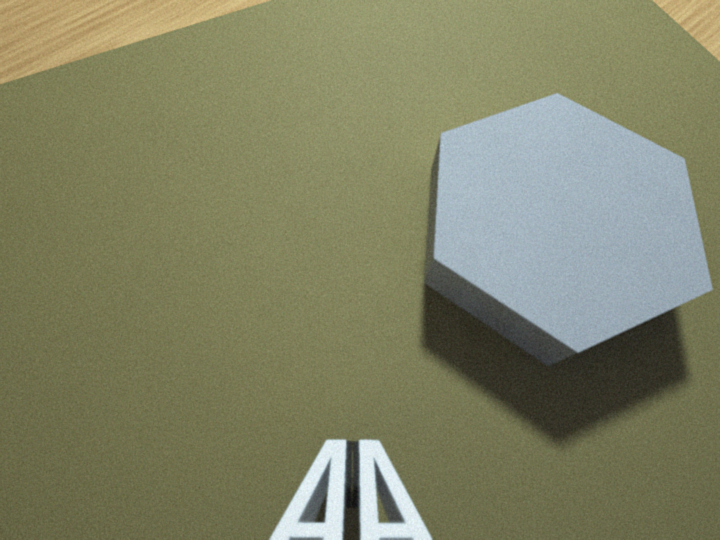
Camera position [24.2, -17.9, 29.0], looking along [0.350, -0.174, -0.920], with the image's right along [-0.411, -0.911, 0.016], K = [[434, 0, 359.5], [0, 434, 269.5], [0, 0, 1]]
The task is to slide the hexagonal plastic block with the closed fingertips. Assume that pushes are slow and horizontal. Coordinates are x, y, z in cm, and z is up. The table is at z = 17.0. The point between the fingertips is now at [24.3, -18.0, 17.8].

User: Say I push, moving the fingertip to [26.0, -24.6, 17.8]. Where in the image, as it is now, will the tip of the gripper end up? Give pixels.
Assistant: [546, 281]

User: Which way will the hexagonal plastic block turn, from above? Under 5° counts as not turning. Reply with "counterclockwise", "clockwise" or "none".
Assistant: counterclockwise
